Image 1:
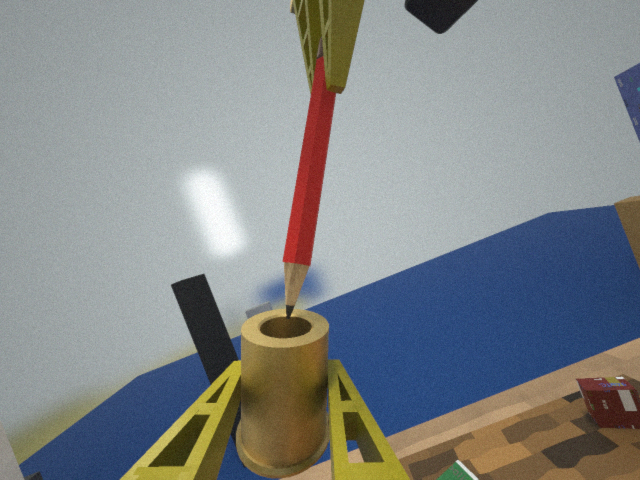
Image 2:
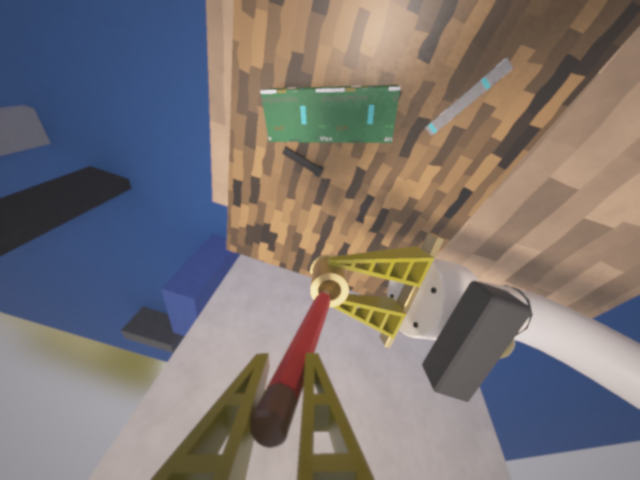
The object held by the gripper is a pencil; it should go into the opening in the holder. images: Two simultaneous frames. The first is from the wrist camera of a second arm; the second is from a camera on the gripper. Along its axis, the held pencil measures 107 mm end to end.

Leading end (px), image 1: [288, 318]
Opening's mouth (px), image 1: [286, 324]
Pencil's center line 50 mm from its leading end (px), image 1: [310, 175]
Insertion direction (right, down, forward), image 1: [-0.02, 1.00, 0.07]
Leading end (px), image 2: [327, 290]
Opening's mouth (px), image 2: [329, 290]
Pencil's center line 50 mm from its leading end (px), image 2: [313, 322]
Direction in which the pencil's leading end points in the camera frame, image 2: [0.17, -0.10, 0.98]
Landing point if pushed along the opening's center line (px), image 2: [327, 289]
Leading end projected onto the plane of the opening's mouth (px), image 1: [288, 321]
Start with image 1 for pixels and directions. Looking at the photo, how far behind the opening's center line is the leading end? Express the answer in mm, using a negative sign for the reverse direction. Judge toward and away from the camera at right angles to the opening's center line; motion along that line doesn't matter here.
1.9
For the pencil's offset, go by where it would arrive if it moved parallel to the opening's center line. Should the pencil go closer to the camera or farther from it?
Closer
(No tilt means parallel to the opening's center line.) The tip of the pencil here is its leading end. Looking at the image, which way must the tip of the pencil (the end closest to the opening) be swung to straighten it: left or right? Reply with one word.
right
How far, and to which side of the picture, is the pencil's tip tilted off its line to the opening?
8.6° to the left
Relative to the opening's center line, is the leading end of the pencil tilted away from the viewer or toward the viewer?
Toward
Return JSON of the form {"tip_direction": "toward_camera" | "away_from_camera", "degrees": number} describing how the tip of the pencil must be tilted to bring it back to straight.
{"tip_direction": "away_from_camera", "degrees": 12.1}
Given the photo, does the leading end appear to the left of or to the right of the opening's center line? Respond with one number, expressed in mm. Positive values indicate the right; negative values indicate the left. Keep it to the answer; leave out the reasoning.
0.5
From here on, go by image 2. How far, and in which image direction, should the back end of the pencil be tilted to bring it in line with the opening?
9.3° to the right
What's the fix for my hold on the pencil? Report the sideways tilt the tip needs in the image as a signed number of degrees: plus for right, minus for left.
-9.3°
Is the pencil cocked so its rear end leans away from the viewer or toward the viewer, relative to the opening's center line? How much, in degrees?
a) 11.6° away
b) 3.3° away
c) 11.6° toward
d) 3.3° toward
c
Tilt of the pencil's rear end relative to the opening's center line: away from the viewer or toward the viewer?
Toward
